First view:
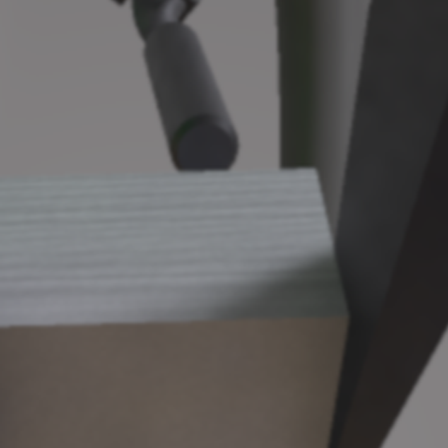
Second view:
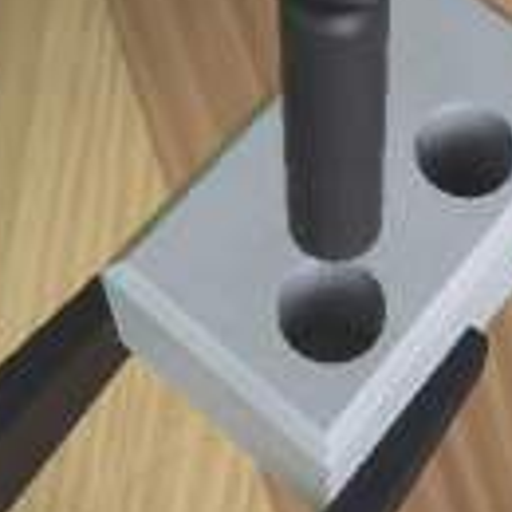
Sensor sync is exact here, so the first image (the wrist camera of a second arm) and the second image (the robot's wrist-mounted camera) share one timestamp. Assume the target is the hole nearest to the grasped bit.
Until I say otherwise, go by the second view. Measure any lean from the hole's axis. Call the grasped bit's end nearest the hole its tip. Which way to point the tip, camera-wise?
Away from the camera.
